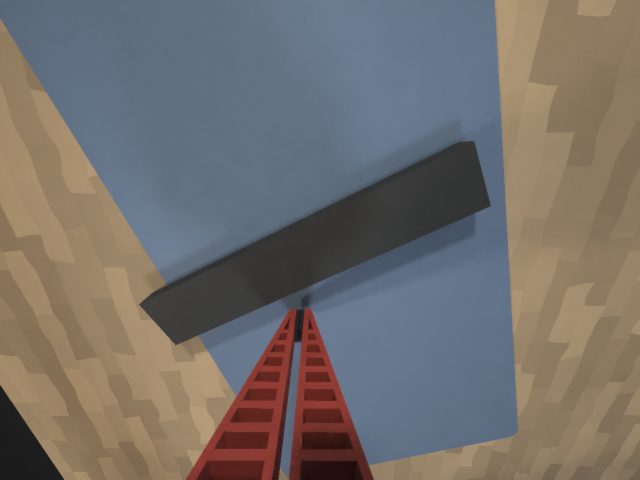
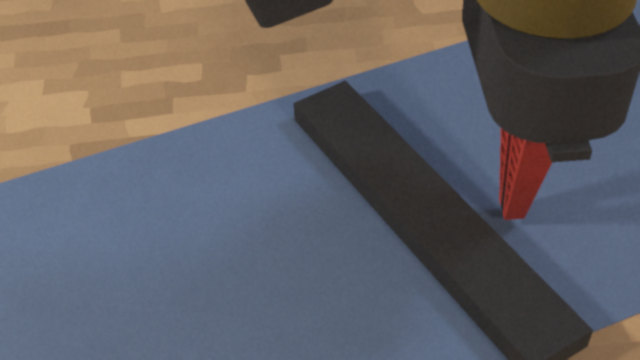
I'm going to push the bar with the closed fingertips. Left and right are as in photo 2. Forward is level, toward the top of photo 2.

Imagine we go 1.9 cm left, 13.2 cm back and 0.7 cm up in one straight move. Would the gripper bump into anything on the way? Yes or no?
Yes
